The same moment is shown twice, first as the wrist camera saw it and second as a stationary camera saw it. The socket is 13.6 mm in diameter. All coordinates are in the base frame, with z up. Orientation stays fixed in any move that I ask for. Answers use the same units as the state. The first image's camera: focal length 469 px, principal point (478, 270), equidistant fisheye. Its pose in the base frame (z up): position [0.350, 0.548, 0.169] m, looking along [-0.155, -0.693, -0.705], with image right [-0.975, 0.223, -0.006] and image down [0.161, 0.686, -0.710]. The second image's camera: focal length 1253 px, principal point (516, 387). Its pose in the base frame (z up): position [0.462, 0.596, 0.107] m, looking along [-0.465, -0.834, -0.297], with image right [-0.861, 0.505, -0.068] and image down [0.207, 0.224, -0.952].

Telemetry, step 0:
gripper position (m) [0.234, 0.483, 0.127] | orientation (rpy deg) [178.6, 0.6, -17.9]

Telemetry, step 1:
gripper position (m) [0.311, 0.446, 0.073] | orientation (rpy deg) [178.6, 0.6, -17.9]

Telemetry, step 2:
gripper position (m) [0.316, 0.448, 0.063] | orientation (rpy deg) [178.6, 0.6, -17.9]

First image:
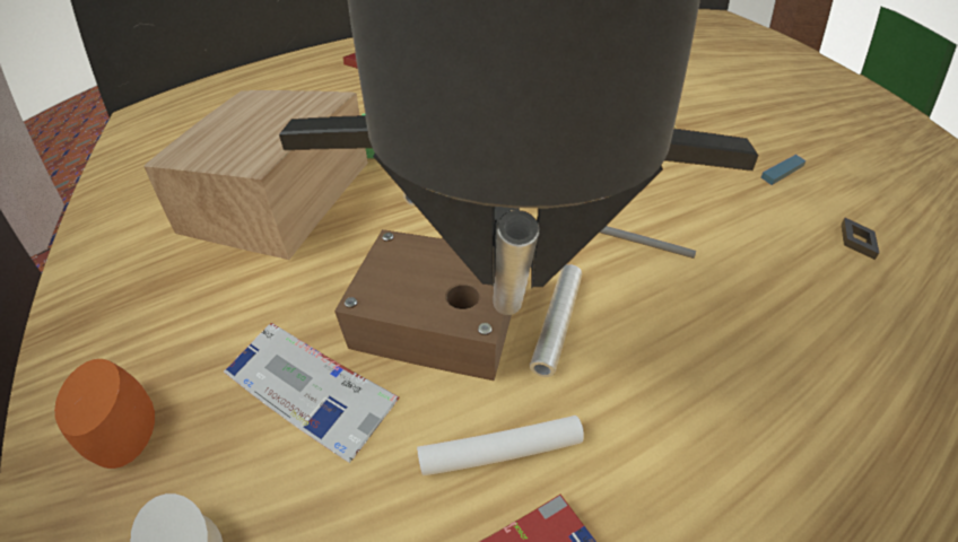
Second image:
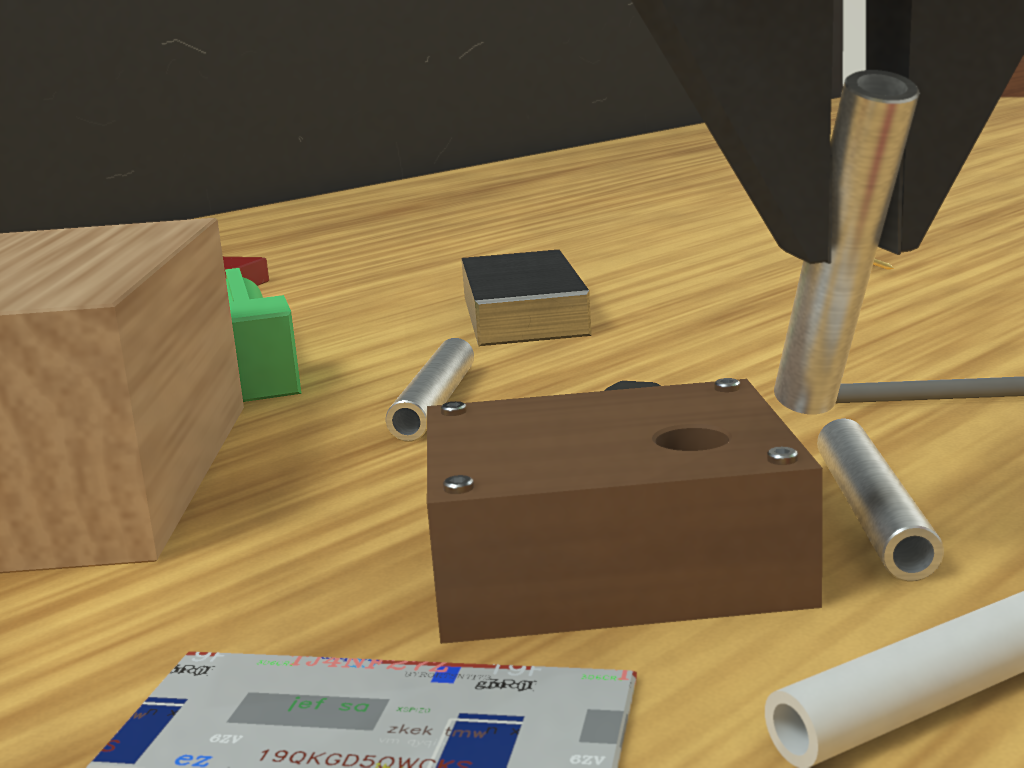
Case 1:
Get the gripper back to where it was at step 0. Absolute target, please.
[0.234, 0.483, 0.127]
